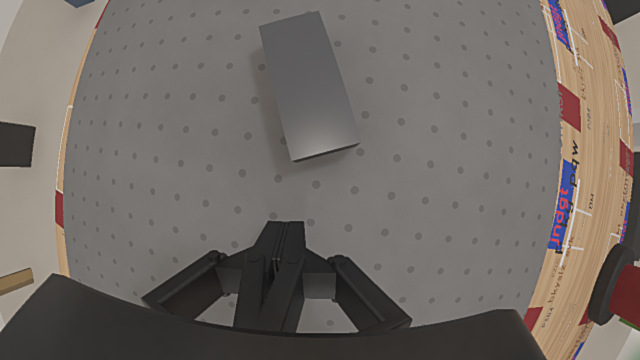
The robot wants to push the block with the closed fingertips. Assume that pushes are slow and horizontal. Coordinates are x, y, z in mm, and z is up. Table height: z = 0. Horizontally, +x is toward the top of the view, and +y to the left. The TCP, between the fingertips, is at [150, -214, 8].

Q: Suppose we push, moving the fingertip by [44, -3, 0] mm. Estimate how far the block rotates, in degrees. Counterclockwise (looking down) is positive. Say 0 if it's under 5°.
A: 0
